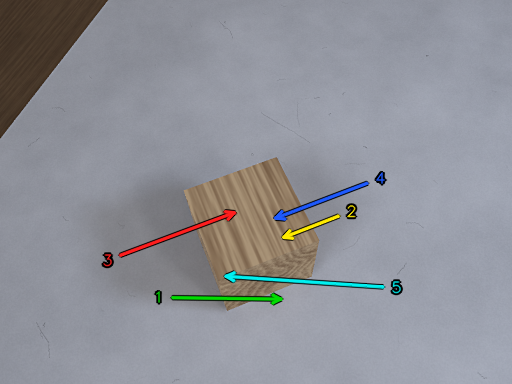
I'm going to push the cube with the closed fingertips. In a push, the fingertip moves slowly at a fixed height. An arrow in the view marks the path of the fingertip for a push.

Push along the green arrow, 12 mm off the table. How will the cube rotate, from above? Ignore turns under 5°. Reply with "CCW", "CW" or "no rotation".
CCW

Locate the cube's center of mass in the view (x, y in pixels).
[251, 235]
